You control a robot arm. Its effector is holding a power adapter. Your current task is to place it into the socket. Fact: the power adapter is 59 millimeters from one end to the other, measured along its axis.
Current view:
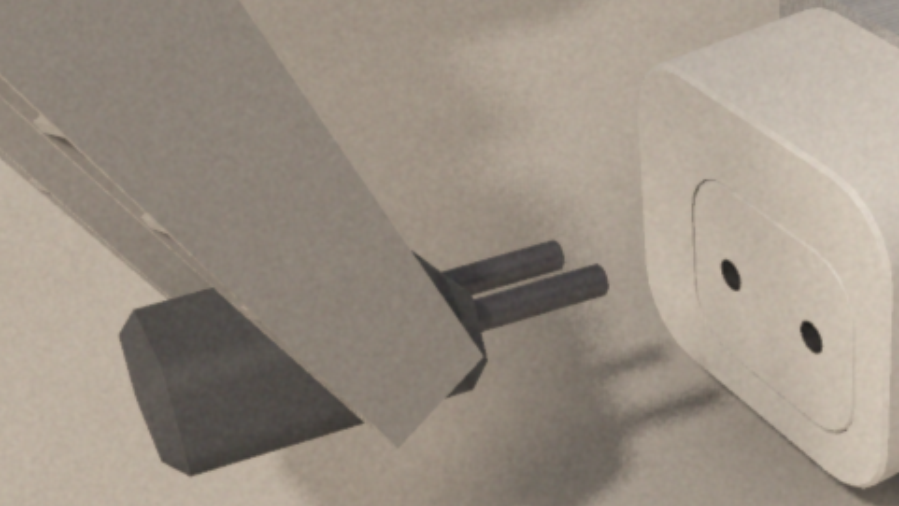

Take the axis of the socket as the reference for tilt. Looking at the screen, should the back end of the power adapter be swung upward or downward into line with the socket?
downward

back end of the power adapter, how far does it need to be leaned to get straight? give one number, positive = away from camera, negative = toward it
-9°

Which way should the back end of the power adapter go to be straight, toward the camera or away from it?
Toward the camera, by 9°.

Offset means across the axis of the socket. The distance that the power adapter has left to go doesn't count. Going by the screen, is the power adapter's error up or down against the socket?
The error is up on the screen.

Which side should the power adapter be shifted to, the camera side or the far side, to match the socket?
The far side, 5.0 mm.

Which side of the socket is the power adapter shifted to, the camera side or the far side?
The camera side, 5.0 mm.

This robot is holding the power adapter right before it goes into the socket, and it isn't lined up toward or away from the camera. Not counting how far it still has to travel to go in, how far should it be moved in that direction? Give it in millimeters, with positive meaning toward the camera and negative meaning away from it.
-5.0 mm
